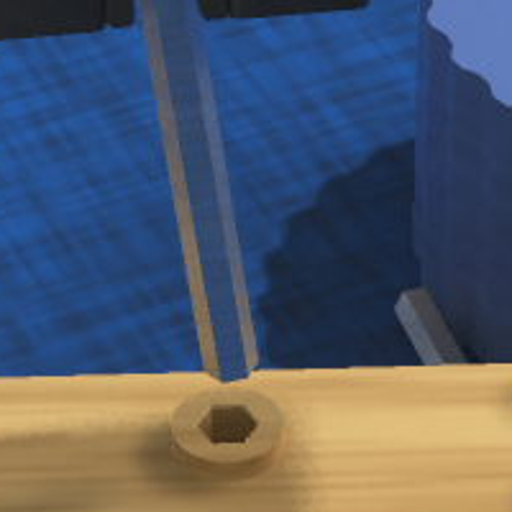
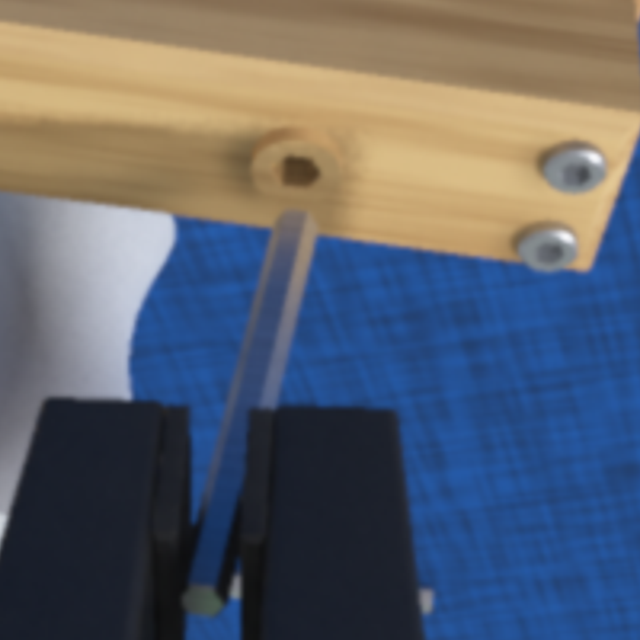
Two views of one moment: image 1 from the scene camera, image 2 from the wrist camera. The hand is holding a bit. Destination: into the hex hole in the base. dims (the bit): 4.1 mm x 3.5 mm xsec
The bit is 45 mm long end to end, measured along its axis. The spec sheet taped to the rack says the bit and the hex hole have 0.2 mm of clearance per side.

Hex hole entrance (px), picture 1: (227, 423)
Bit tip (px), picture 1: (232, 369)
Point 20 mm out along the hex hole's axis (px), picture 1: (222, 214)
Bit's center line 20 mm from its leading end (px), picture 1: (192, 142)
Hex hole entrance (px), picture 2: (296, 172)
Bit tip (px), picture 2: (296, 222)
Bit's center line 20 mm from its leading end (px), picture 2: (258, 375)
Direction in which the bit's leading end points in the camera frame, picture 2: [0.15, -0.63, 0.76]
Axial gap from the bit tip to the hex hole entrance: 5.9 mm
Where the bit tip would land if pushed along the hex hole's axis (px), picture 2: (300, 177)
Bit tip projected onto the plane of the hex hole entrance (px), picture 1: (233, 428)
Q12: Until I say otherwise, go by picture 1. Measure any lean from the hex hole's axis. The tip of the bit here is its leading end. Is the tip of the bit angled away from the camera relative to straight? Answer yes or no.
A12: no
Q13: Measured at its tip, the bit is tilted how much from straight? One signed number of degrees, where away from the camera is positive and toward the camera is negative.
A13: -5°
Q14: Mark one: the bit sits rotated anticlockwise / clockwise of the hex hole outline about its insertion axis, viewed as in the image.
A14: anticlockwise
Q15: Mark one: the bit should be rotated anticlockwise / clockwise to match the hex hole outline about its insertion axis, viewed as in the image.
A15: clockwise
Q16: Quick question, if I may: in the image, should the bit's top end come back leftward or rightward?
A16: It should come back 7° rightward.
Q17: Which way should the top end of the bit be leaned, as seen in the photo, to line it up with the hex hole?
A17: Right
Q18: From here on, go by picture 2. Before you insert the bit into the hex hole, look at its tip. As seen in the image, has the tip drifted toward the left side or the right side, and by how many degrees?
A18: The right side, 6 degrees
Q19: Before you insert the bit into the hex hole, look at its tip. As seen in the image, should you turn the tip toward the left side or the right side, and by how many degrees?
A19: The left side, 6 degrees
